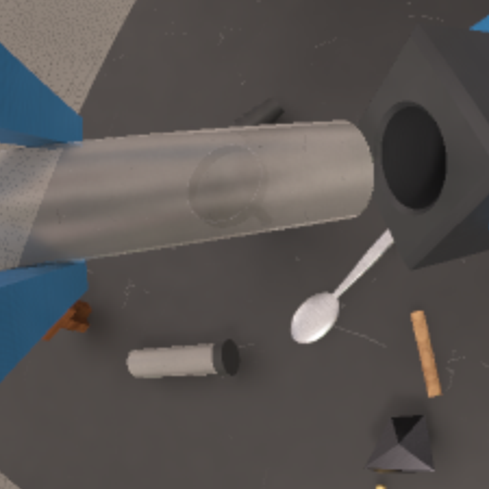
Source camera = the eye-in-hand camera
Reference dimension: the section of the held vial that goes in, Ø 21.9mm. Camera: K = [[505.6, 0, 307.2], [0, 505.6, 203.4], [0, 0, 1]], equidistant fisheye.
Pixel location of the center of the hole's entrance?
[407, 158]
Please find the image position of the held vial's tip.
[348, 169]
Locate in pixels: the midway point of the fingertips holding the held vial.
[68, 204]
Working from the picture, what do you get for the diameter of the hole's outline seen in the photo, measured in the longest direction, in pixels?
104
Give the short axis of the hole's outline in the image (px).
65
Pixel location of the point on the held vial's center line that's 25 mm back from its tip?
[244, 180]
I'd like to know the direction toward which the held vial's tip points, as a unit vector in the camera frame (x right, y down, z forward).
[0.88, -0.12, 0.45]
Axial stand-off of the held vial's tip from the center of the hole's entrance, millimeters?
17 mm
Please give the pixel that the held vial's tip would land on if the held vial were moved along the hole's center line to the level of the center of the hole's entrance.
[407, 163]
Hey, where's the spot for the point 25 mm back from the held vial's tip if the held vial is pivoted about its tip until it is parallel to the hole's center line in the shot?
[244, 180]
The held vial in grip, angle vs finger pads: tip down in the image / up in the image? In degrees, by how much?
5.2 deg up
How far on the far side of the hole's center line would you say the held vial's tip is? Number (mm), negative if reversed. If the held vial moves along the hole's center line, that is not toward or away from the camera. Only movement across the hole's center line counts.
0
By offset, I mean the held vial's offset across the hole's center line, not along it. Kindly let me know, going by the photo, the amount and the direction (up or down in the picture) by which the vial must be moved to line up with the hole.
Up, 1 mm
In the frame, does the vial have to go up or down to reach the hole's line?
It has to go up in the frame.
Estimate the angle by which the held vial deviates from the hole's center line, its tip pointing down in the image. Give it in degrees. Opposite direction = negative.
-0.2
